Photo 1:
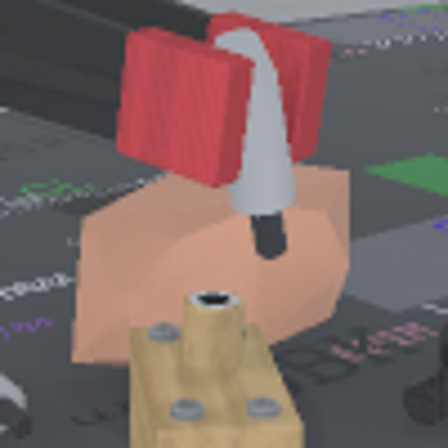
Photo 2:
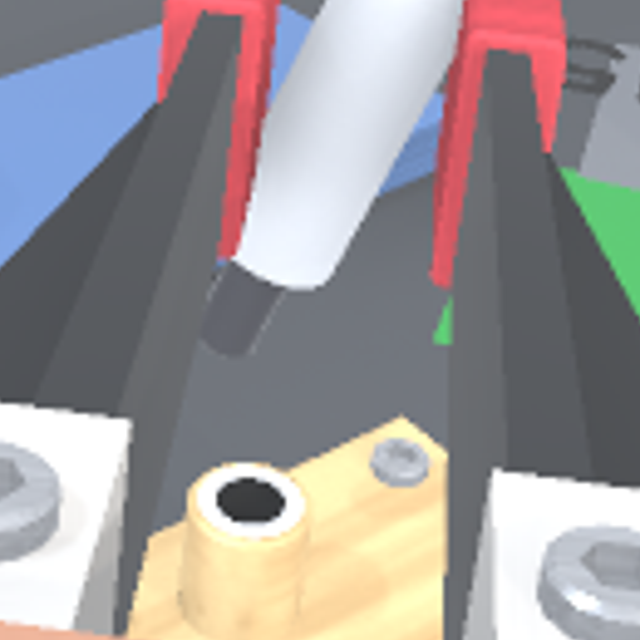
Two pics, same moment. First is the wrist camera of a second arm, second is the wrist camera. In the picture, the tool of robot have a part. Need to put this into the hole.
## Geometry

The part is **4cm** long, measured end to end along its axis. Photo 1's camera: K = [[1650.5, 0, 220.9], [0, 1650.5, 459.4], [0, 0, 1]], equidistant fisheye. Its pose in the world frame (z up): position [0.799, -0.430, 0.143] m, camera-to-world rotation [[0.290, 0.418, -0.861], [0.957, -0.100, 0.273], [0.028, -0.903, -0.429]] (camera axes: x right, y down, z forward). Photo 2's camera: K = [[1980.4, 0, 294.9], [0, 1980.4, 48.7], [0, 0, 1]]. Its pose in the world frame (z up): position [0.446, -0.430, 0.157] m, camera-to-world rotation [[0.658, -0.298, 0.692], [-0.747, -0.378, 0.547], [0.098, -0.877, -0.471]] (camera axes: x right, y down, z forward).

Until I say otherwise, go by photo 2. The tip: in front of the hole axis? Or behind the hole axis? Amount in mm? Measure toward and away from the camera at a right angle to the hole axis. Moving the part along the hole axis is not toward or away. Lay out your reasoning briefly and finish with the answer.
Photo 2: tip at (220, 341), hole at (250, 501)
Photo 1: tip at (272, 252), hole at (214, 299)
Let g be the gap along the axis, d the offset away from photo 2's camera, and s the offset to the right in photo 2
s ≈ -3.9 mm
In photo 2 it looks 12.8 mm out along the axis: 0.75 g + 0.66 d + 0.01 s = 12.8
In photo 1 it looks 8.2 mm out along the axis: 0.94 g - 0.19 d - 0.28 s = 8.2
Solving: g = 9.3 mm, d = 8.8 mm
Answer: 8.8 mm behind
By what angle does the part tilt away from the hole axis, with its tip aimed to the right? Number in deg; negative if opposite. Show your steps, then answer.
Tip at (220, 341)
30 mm back along its center line: (372, 60)
If it were straight, that would be at (251, 28)
The difference has a component of 124.0 px to the right
At about 12.89 px/mm, that's 124.0 / 12.89 = 9.6 mm
Its tail end leans asin(9.6 / 30) = 19° that way, so its tip points to the left
Answer: -19
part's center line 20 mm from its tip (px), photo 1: (255, 151)
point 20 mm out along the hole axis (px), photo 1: (217, 187)
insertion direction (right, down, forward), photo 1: [-0.03, 0.90, 0.43]
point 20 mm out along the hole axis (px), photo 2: (273, 304)
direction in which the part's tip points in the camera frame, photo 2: [-0.41, 0.80, 0.44]
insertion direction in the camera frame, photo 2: [-0.10, 0.88, 0.47]
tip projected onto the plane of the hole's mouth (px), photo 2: (211, 428)
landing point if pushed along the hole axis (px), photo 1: (270, 304)
